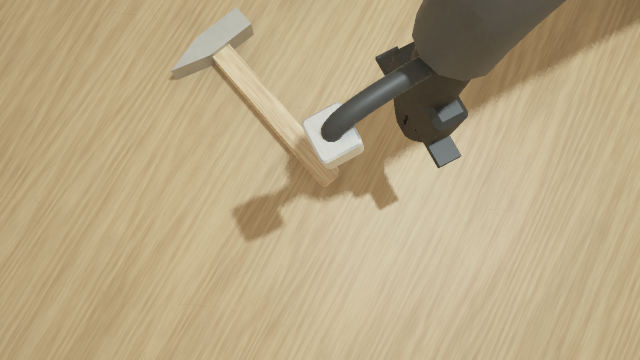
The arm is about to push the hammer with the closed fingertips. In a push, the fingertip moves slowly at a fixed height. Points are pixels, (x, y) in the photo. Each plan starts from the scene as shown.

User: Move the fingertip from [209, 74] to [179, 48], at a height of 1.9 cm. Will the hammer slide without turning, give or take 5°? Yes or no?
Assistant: No

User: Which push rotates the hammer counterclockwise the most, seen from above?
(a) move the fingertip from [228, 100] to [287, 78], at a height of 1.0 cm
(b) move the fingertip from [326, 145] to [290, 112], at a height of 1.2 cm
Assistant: (a)

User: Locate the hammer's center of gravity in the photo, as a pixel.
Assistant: [223, 50]

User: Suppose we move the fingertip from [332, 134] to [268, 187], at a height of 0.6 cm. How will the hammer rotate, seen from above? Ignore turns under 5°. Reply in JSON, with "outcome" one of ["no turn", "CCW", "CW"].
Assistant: {"outcome": "CW"}

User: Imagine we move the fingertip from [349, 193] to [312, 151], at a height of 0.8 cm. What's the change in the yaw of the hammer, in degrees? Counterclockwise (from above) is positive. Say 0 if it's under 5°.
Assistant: 0

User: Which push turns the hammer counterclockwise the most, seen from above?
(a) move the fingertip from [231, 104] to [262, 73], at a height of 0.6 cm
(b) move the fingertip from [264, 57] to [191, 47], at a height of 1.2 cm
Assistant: (a)

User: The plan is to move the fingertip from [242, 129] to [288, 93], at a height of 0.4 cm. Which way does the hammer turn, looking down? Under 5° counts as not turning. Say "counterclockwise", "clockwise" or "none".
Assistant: counterclockwise

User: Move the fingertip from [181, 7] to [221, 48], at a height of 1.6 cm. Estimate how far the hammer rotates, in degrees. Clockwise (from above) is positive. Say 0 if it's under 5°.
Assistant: 0

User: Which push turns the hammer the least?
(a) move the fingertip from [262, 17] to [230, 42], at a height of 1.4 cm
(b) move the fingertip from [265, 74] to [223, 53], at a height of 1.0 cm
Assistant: (a)

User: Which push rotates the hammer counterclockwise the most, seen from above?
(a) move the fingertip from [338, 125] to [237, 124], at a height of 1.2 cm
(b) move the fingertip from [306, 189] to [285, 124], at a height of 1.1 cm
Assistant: (b)
